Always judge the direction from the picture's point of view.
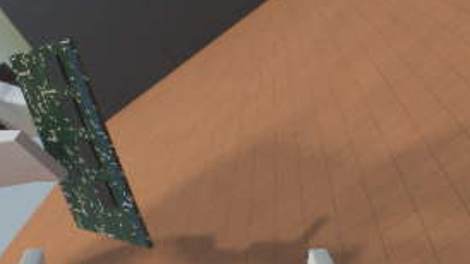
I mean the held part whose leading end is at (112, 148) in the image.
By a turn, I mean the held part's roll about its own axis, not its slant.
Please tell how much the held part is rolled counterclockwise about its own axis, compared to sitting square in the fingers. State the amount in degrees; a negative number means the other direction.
-27
